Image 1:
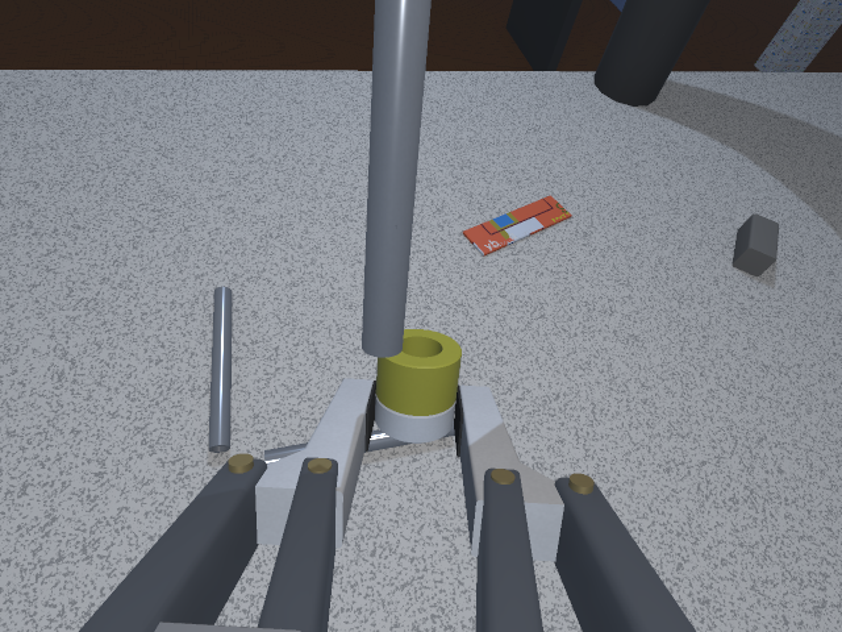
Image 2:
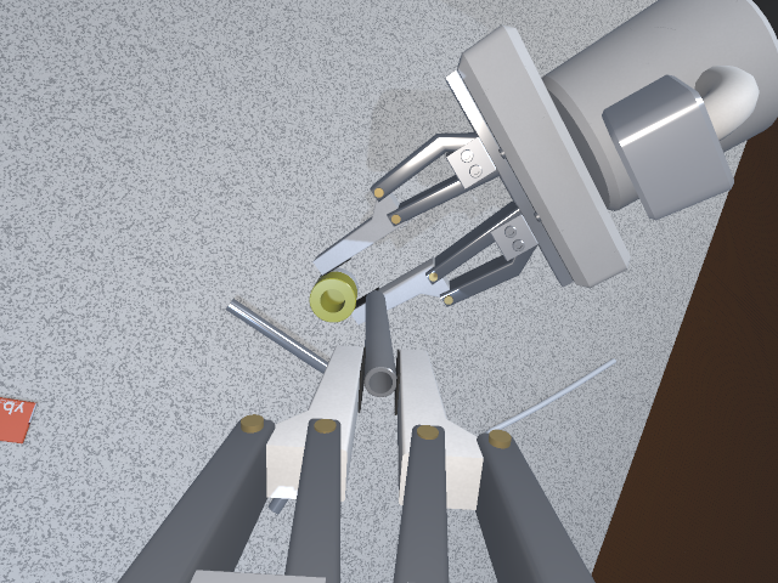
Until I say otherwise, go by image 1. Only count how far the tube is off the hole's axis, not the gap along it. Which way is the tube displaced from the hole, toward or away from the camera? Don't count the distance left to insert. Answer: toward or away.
toward

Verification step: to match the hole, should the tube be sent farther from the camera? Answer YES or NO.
YES

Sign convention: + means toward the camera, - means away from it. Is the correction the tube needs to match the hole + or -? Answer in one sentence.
The correction is -.

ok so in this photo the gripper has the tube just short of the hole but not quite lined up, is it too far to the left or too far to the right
too far to the left

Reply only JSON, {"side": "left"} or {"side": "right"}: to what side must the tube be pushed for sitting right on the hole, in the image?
{"side": "right"}

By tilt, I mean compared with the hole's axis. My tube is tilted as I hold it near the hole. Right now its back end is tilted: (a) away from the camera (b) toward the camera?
b
